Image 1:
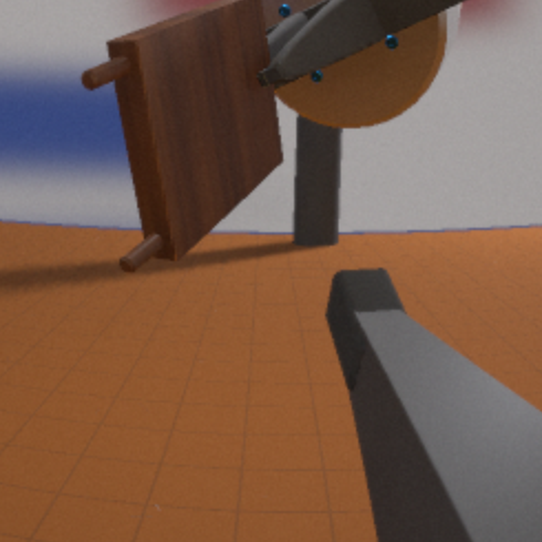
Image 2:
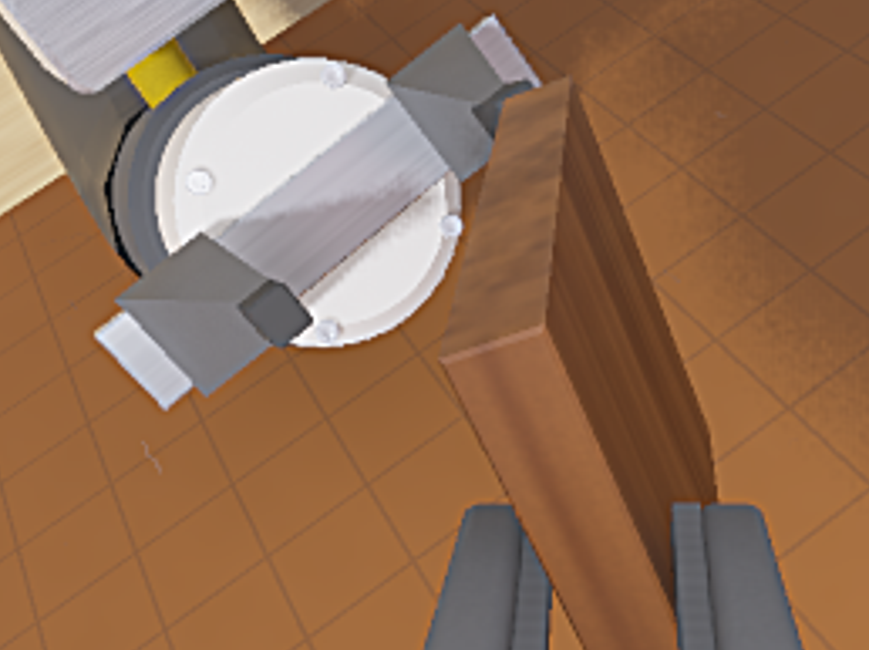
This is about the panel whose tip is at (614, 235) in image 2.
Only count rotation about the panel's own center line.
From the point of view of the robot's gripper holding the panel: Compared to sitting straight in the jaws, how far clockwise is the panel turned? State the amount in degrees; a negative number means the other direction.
-20
